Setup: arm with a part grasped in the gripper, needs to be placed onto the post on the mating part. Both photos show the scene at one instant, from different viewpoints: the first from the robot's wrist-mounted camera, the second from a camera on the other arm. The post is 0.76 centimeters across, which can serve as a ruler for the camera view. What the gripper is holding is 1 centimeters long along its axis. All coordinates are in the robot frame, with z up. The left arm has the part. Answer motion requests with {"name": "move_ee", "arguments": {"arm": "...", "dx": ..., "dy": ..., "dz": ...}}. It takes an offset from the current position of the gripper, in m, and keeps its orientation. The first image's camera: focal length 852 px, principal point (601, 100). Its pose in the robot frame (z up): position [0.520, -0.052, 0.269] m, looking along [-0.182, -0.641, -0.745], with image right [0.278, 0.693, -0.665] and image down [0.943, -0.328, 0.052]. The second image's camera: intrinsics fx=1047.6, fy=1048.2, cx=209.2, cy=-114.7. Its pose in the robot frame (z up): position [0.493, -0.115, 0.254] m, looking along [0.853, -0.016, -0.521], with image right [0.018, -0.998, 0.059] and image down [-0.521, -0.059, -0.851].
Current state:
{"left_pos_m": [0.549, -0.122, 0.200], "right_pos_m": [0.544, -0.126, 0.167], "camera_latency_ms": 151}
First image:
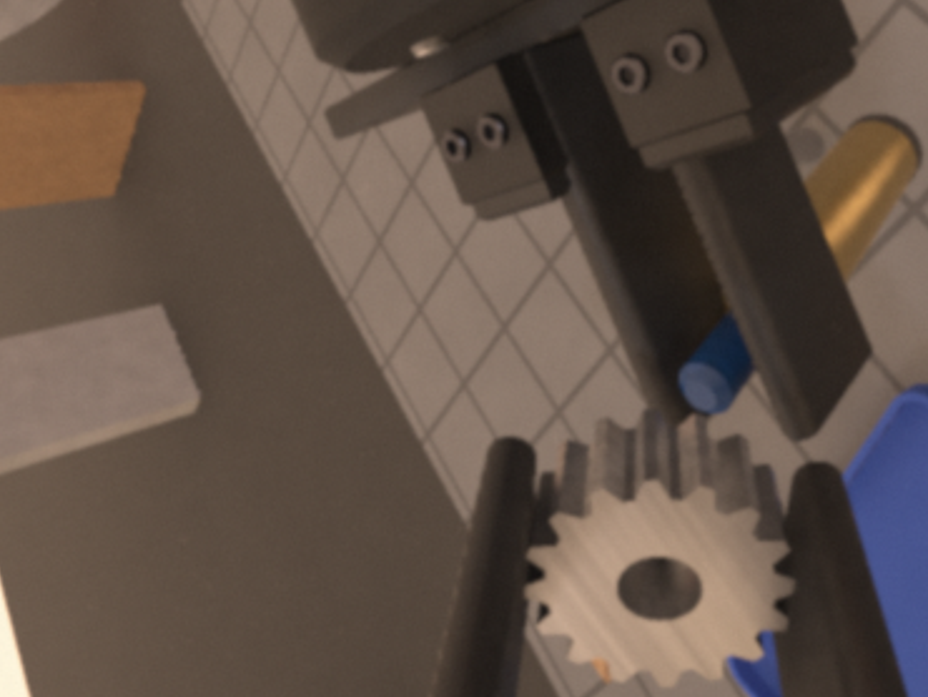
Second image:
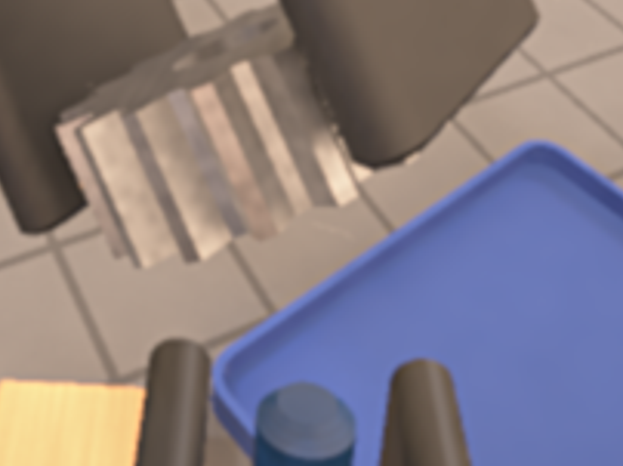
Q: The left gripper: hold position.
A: {"name": "move_ee", "arguments": {"arm": "left", "dx": 0.000, "dy": 0.000, "dz": 0.000}}
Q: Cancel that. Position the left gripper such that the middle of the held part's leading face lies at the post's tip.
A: {"name": "move_ee", "arguments": {"arm": "left", "dx": -0.008, "dy": -0.003, "dz": -0.016}}
